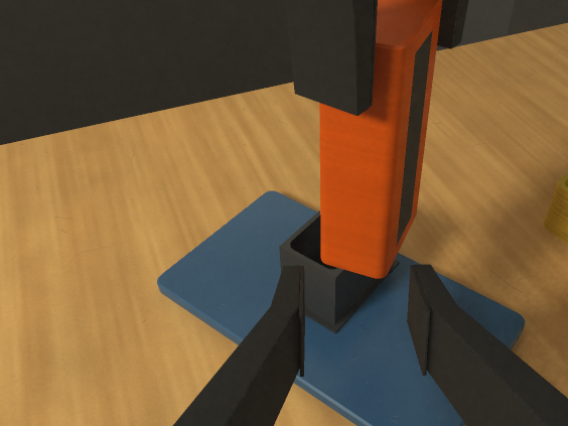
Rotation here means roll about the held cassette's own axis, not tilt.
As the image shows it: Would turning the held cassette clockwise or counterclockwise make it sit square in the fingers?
Clockwise
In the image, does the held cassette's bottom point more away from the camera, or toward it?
Away
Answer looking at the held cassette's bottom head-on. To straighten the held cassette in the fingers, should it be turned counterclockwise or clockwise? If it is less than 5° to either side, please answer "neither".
Counterclockwise
